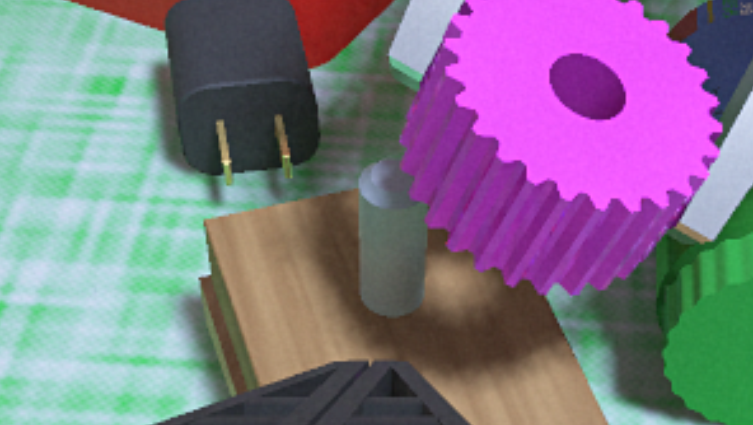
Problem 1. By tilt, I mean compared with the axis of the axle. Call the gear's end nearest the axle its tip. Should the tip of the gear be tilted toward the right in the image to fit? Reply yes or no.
yes
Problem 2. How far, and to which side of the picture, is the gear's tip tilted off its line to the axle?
16° to the left
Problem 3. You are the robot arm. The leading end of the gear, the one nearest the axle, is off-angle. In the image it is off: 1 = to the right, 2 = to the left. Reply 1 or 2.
2
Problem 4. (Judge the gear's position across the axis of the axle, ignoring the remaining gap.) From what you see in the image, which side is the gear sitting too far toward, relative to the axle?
The right
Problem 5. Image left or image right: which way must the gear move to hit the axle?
Image left
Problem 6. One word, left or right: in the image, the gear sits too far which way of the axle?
right
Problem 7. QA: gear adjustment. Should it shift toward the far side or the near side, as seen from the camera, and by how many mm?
Far side, 5 mm
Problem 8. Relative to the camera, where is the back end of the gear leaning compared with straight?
Toward the camera
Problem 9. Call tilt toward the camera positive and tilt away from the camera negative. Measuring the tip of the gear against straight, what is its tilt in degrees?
-6°
